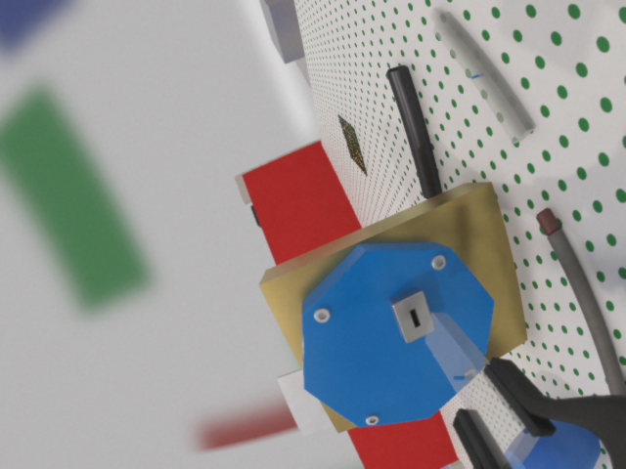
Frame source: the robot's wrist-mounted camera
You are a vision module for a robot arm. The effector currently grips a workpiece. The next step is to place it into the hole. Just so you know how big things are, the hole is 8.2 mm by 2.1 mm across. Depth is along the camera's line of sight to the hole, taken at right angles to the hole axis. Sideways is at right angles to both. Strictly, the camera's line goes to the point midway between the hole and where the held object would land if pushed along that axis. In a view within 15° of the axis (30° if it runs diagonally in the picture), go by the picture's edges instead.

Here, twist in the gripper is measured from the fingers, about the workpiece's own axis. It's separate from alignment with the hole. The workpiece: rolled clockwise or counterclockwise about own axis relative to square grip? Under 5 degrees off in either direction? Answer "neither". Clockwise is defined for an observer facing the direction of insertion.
counterclockwise
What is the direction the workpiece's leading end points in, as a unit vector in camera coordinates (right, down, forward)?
[0.00, -0.20, 0.98]
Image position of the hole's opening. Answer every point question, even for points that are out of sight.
[415, 318]
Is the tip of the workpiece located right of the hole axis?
yes
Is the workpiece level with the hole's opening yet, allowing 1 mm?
no
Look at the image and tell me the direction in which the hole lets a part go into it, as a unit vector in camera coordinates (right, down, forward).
[-0.03, -0.13, 0.99]
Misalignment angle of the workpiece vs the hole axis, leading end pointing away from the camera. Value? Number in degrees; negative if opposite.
-2
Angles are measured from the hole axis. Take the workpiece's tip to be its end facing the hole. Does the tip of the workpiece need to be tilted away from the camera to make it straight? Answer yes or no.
yes
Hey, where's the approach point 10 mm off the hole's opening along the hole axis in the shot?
[423, 327]
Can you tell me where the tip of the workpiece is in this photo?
[430, 319]
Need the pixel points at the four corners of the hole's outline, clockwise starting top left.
[410, 311], [414, 309], [420, 325], [415, 327]
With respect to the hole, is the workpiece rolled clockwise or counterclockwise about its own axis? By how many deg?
clockwise, 30 degrees
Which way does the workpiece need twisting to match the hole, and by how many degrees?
Counterclockwise, 30°
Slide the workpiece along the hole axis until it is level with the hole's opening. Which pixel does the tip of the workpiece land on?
[423, 312]
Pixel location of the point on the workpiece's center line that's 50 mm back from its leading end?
[487, 398]
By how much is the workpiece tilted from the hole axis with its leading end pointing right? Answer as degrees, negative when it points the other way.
+4
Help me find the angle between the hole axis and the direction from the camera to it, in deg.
30 degrees
